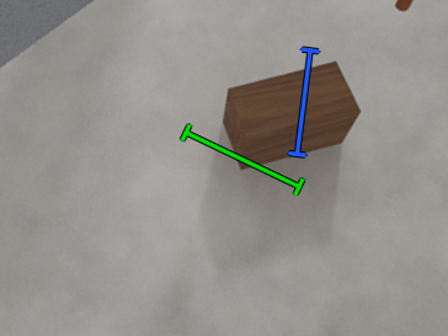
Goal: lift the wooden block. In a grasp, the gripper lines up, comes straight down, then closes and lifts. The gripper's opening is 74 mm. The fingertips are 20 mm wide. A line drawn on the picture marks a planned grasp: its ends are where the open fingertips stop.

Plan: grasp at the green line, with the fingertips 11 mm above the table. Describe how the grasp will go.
It slips out of the fingers as they lift.
